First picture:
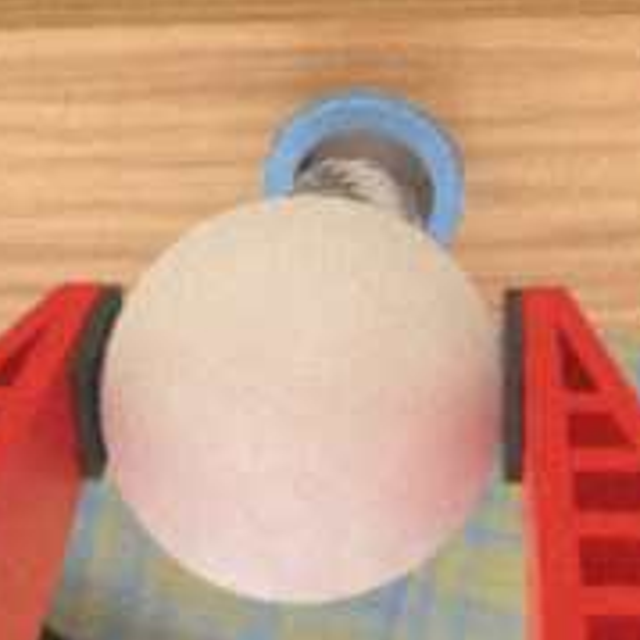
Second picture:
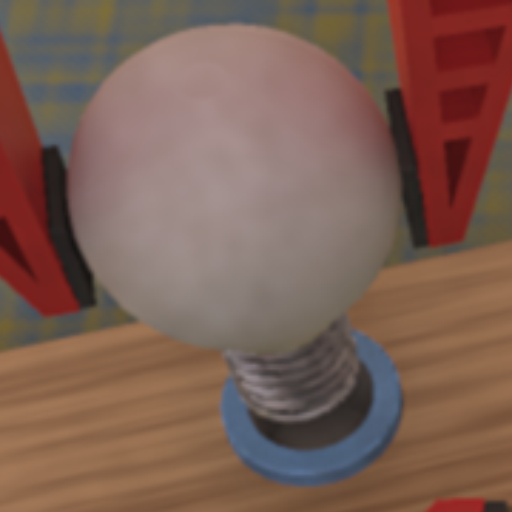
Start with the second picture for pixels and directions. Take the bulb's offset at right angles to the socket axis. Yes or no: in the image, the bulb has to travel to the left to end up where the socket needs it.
No
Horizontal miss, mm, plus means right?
-0.8 mm
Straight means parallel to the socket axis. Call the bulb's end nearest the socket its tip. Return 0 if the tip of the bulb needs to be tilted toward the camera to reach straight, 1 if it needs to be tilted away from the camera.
1
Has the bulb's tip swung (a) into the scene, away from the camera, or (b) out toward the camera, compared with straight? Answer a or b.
b
